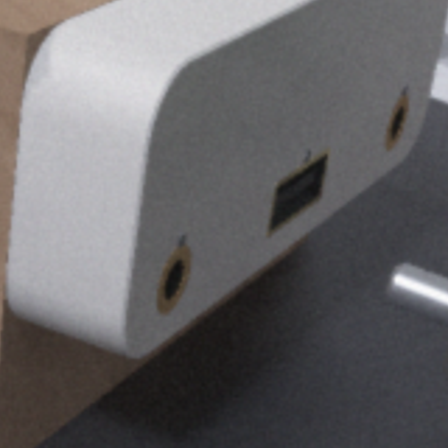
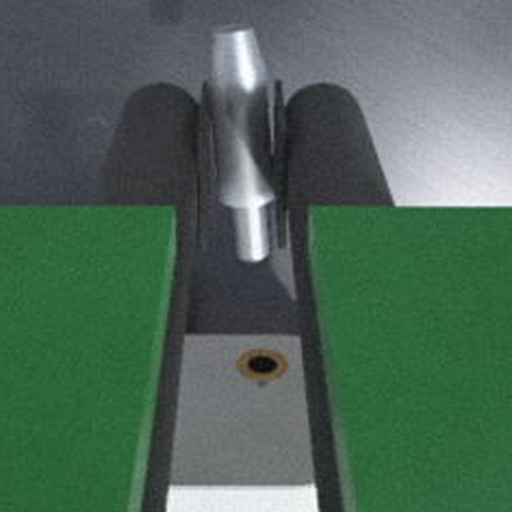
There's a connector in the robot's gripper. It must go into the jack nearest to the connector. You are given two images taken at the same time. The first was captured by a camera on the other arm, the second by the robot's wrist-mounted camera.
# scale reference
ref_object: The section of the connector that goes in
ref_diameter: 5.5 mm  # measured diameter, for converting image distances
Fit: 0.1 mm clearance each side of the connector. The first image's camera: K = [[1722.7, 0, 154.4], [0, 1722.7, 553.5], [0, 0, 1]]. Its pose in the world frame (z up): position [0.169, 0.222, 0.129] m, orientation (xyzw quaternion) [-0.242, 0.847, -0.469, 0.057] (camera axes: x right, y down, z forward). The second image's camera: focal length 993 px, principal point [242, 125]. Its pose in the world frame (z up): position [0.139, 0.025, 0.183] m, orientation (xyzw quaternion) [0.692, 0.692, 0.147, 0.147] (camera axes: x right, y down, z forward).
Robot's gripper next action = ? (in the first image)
Tilt the connector's back end 3° toward the top of the picture and 7° nearer to the camera, pivoting on its tip. Shift the connector 9 mm toward the bottom of the picture and 2 mm further from the camera. Then slide it straight in.
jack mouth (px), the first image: [173, 279]
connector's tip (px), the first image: [390, 281]
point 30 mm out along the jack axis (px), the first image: [381, 351]
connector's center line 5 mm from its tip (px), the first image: [427, 295]
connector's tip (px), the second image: [253, 256]
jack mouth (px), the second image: [262, 364]
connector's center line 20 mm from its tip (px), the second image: [242, 143]
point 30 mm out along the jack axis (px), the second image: [263, 223]
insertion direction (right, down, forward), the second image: [0.00, 0.91, 0.41]
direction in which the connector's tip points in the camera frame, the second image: [0.09, 0.94, 0.32]
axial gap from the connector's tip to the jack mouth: 29 mm
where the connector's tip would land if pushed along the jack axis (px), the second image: [252, 395]
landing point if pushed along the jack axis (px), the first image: [189, 214]
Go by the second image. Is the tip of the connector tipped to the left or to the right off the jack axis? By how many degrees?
5° right
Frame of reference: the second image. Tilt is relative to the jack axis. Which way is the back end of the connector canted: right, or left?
It's canted left.
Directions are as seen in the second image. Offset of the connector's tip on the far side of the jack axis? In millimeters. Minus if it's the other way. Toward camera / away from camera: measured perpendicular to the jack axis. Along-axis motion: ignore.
-9
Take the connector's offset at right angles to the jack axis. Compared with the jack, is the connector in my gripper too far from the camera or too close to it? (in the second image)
It's too close to the camera.
